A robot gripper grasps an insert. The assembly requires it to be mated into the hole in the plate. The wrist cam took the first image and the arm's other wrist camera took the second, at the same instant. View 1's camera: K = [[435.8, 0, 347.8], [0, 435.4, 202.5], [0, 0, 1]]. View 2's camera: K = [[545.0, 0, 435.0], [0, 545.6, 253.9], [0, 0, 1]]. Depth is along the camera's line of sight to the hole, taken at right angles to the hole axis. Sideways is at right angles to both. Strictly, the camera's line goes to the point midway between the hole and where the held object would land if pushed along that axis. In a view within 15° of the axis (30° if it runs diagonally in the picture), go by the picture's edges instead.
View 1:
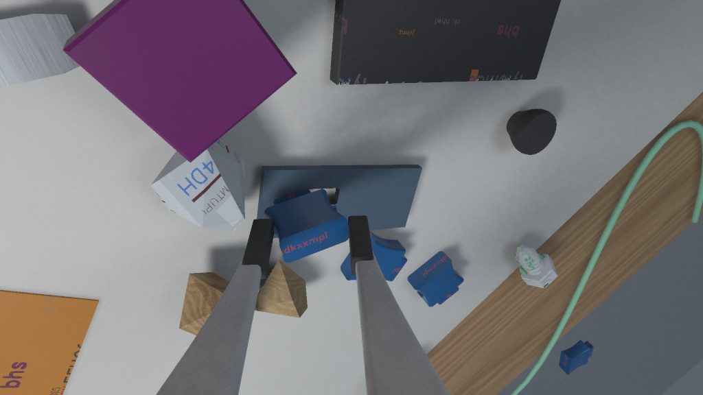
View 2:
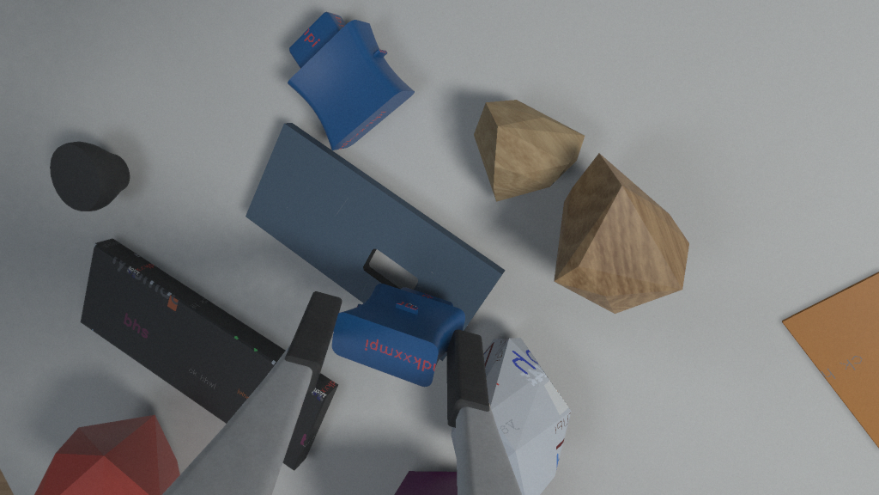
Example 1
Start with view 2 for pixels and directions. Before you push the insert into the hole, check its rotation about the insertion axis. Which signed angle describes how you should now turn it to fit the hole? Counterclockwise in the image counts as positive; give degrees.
-19.3°
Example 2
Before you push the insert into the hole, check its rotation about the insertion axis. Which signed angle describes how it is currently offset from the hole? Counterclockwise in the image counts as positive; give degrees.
+19.3°
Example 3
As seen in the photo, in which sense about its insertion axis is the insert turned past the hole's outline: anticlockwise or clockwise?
anticlockwise
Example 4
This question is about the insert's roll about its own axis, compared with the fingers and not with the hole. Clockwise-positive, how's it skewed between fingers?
-7.2°
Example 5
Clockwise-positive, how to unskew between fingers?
+7.2°
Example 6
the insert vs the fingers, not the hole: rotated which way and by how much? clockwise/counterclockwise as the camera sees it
counterclockwise, 7.2°
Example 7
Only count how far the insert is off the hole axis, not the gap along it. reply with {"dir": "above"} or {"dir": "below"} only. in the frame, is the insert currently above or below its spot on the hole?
{"dir": "below"}
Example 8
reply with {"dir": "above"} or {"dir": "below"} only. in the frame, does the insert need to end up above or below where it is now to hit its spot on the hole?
{"dir": "above"}
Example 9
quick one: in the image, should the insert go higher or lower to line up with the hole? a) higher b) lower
a
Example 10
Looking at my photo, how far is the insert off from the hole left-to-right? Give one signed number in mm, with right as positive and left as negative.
+12.8 mm
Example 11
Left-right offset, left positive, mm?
-12.8 mm
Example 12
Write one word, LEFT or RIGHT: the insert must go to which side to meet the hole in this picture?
LEFT
